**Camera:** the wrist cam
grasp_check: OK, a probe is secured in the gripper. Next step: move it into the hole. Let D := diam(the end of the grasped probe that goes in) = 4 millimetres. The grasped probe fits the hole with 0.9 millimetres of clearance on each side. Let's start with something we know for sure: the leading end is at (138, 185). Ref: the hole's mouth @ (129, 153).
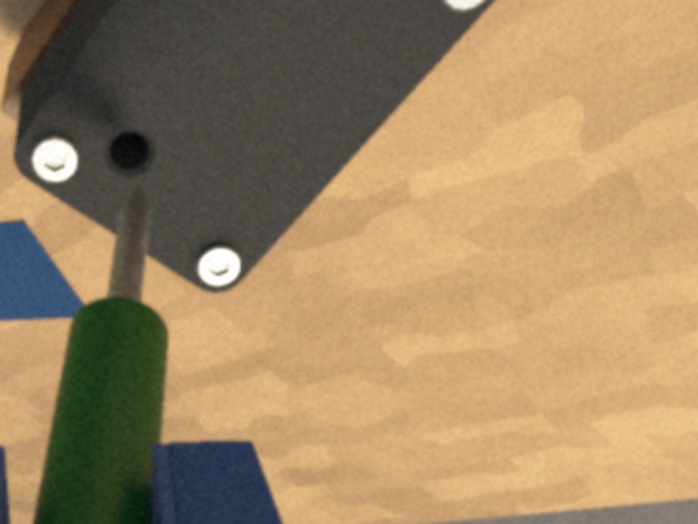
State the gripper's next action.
Swing the probe's tail end 8° to the right and 7° toward the viewer, pivoting on its leading end. Then push it straight in.
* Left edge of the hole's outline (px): (109, 156)
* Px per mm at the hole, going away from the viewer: 6.7
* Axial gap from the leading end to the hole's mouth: 10 mm
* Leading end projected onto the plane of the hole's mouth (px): (134, 154)
